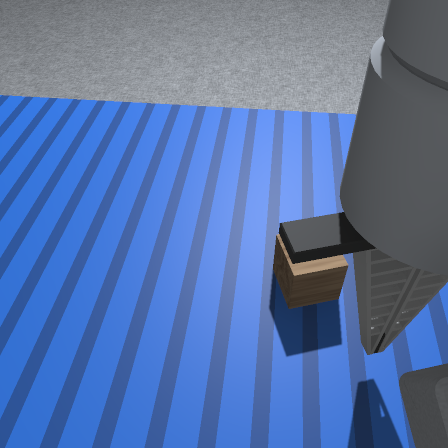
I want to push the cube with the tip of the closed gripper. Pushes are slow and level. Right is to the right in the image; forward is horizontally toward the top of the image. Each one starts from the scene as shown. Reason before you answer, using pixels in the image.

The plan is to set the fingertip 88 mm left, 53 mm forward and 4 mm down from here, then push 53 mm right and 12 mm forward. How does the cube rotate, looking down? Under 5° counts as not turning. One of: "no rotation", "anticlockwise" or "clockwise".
Center of mass: (307, 267)
Path: (205, 272) to (289, 256)
Looking along the push, its line passes 14 mm left of the center of mass.
Pushing on the left turns it clockwise.
Answer: clockwise

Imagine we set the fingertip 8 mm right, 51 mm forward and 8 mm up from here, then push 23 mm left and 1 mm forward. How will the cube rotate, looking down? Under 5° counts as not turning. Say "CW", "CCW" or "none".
Center of mass: (307, 267)
Path: (367, 260) to (327, 260)
The line of the push goes through the center of mass.
That leaves almost no lever to turn it.
Answer: none

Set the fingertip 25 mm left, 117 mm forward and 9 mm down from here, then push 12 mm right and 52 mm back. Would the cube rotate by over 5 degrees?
Center of mass: (307, 267)
Path: (295, 205) to (323, 261)
Looking along the push, its line passes 15 mm left of the center of mass.
Pushing on the left turns it clockwise.
Answer: Yes.

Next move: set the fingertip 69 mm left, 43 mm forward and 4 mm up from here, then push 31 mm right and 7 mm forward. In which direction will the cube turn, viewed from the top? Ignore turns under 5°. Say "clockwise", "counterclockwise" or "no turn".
Center of mass: (307, 267)
Path: (235, 277) to (289, 267)
The line of the push goes through the center of mass.
That leaves almost no lever to turn it.
Answer: no turn

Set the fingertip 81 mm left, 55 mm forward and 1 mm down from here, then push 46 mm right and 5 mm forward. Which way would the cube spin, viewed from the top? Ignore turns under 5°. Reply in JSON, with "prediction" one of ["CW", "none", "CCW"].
Center of mass: (307, 267)
Path: (215, 266) to (291, 259)
Looking along the push, its line passes 9 mm left of the center of mass.
Pushing on the left turns it clockwise.
Answer: {"prediction": "CW"}

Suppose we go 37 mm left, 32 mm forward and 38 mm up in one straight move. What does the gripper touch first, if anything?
Path of the gripper's tip: (371, 347) to (300, 252)
Height above the table: 15 mm to 53 mm
Nothing is in the way.
Answer: Nothing

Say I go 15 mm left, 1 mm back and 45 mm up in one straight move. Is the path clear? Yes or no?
Path of the gripper's tip: (371, 347) to (361, 297)
Height above the table: 15 mm to 60 mm
Nothing is in the way.
Answer: Yes

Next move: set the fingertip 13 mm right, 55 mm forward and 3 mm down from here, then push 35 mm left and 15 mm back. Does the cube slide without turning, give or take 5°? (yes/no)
Center of mass: (307, 267)
Path: (371, 267) to (316, 288)
Looking along the push, its line passes 13 mm left of the center of mass.
Pushing on the left turns it clockwise.
Answer: no
